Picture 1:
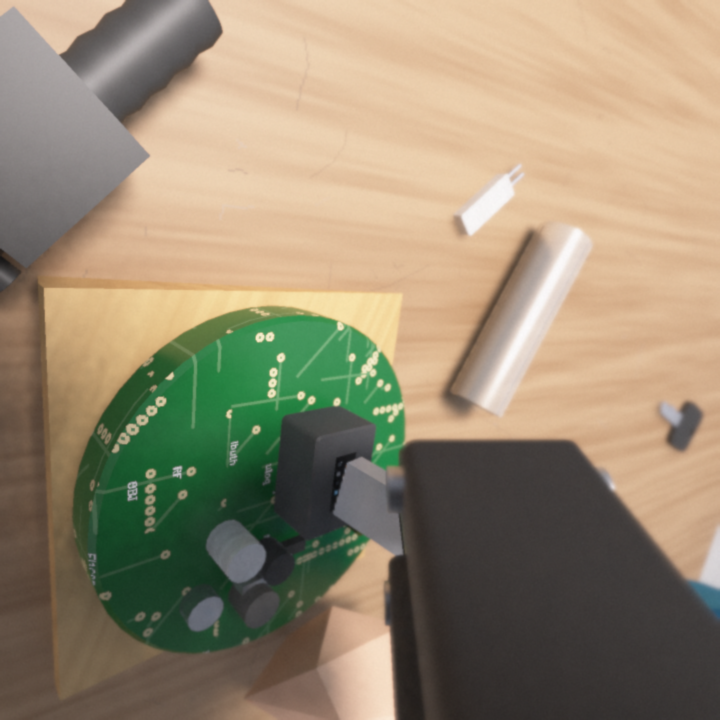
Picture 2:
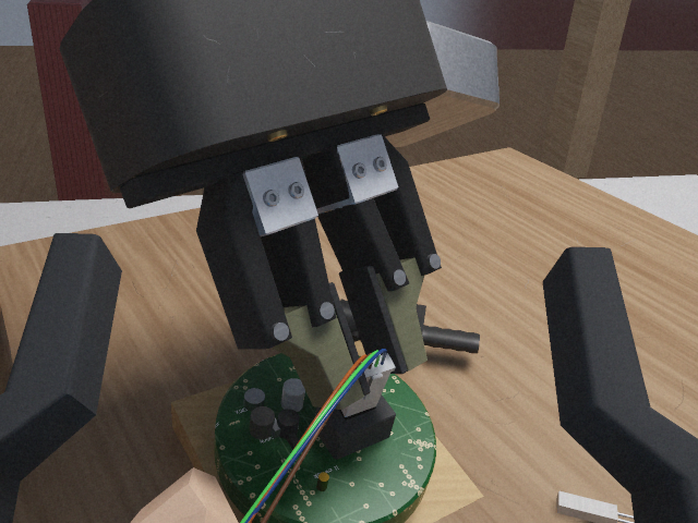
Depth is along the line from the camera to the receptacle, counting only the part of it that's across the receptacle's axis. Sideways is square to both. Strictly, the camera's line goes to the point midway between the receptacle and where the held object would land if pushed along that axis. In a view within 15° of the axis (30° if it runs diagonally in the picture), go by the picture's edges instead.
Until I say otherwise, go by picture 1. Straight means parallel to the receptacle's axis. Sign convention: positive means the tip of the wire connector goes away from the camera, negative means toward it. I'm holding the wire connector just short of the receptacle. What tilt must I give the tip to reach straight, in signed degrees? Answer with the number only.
14
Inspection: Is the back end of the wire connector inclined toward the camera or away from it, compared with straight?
The back end is inclined 14° away from the camera.
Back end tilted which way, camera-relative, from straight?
Away from the camera.
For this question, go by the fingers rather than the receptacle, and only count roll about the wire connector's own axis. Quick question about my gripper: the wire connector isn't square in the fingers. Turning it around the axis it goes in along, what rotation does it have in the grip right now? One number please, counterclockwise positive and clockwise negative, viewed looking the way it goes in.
-13°
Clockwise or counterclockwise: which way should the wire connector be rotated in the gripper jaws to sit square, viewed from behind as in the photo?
Counterclockwise
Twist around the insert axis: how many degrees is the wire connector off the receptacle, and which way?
5°, clockwise
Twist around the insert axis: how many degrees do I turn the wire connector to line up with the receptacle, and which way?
5°, counterclockwise
